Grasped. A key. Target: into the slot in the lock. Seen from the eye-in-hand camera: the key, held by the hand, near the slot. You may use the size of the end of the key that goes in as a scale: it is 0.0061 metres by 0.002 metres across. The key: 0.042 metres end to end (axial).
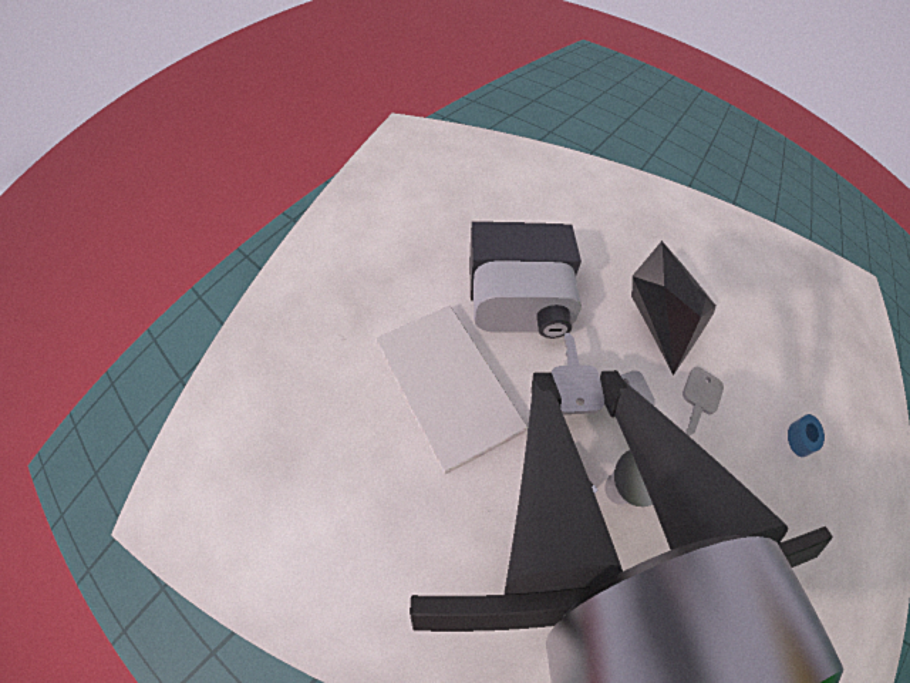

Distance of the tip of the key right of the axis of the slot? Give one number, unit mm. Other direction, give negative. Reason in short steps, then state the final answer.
Leading end at [566, 333], slot at [555, 330]
Gap along the axis ≈ 3.8 mm
Pushed straight in, it lands at [565, 327]
Its miss has a component of 10.3 px right
Scale that way ≈ 1.99 px/mm
Offset = 10.3 / 1.99 = 5.2 mm
Answer: +5.2
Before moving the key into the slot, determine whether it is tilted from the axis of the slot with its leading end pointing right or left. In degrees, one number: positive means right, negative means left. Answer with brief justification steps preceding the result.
Leading end at [566, 333]
30 mm back along its center line: [576, 388]
If it were straight, that would be at [574, 390]
The difference has a component of 2.2 px right
At about 2.17 px/mm, that's 2.2 / 2.17 = 1.0 mm
Its tail end leans asin(1.0 / 30) = 2° that way, so its leading end points left
Answer: -2
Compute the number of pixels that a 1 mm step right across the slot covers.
2.0
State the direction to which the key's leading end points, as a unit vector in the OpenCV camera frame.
[-0.01, -0.81, 0.58]
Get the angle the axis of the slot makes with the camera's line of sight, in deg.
60
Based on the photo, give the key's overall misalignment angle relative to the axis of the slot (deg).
4
